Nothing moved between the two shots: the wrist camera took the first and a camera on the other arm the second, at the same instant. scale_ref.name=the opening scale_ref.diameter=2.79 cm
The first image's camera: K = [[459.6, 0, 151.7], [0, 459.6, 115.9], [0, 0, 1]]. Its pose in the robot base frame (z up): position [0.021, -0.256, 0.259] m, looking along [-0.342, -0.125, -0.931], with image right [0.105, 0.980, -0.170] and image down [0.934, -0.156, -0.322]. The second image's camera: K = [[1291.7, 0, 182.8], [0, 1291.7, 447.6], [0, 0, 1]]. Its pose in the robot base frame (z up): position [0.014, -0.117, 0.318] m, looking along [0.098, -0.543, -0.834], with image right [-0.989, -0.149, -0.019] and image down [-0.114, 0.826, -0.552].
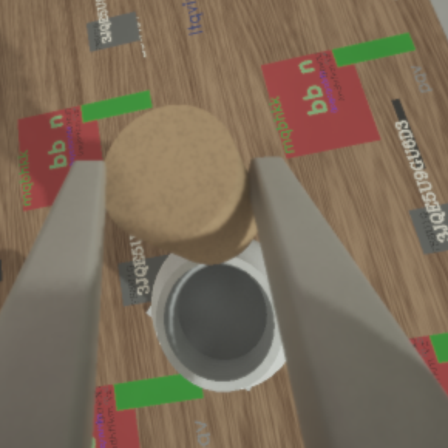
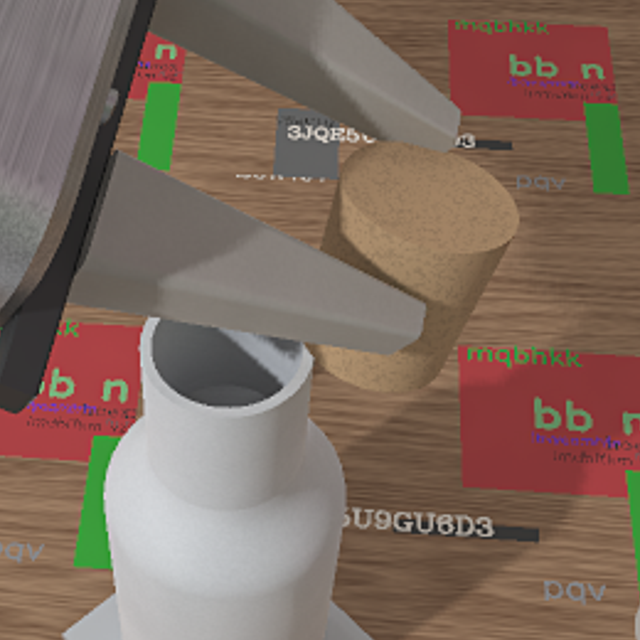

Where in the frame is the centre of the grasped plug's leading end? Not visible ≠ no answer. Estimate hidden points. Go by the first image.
(209, 212)
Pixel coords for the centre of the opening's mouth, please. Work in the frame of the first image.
(218, 319)
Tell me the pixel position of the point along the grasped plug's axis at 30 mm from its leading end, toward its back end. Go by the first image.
(167, 171)
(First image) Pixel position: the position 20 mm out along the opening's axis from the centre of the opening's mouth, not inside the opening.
(214, 328)
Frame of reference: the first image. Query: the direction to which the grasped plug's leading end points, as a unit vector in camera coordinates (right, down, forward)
[0.38, 0.45, 0.81]
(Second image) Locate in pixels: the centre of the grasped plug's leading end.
(371, 340)
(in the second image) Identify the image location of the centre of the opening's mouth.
(227, 345)
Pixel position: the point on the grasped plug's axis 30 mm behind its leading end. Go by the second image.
(427, 200)
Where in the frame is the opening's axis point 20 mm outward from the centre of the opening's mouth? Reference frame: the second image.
(228, 273)
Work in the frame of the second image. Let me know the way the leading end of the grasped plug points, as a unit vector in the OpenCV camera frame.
[-0.19, 0.68, 0.71]
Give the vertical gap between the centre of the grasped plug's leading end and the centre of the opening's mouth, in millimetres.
9 mm
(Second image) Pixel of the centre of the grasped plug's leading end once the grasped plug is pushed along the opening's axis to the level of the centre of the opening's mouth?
(366, 370)
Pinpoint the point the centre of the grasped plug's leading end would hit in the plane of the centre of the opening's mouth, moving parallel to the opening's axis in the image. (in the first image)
(211, 216)
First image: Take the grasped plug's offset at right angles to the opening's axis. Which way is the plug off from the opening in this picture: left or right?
left
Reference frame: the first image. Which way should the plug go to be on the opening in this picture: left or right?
right
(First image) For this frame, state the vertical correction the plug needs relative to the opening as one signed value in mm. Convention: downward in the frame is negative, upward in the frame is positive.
-26 mm
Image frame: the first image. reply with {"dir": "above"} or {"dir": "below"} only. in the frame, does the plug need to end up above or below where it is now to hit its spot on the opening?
{"dir": "below"}
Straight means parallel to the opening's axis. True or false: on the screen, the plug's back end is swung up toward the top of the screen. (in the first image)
True
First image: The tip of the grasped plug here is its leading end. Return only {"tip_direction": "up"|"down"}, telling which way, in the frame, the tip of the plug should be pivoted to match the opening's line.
{"tip_direction": "up"}
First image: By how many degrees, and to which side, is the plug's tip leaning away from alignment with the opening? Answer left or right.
13.0 degrees, right
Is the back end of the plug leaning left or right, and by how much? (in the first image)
Left, 13.0°
